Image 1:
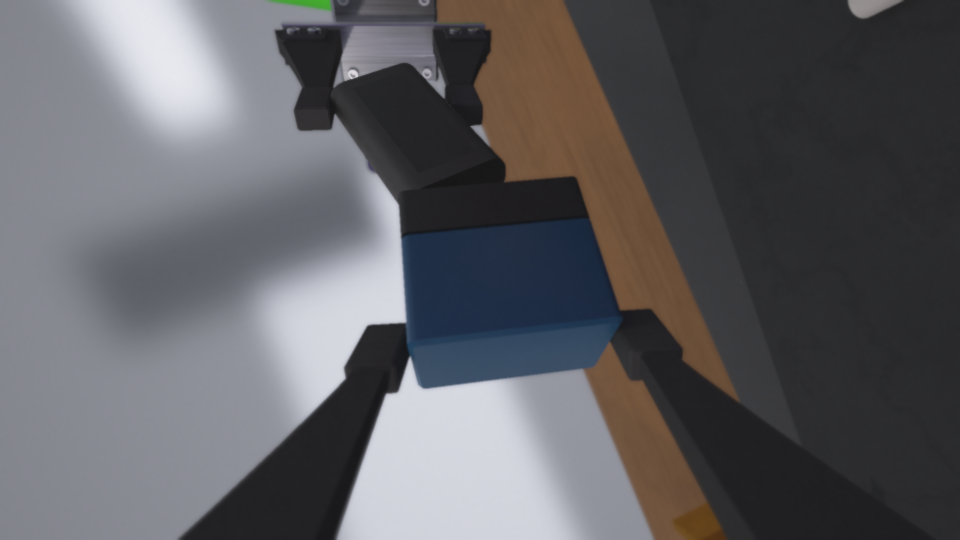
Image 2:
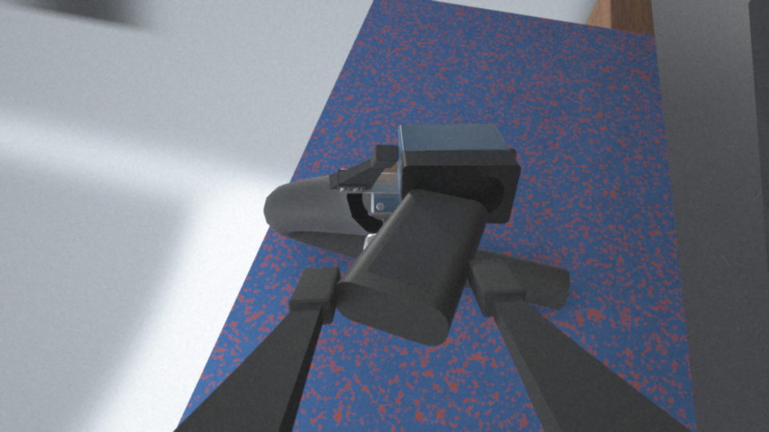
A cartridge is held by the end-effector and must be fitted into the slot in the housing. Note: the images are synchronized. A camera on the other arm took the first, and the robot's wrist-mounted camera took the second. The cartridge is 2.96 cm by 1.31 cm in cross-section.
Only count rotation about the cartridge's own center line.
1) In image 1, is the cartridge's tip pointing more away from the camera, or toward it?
toward

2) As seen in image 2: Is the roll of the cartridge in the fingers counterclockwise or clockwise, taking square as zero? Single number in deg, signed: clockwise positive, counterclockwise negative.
5
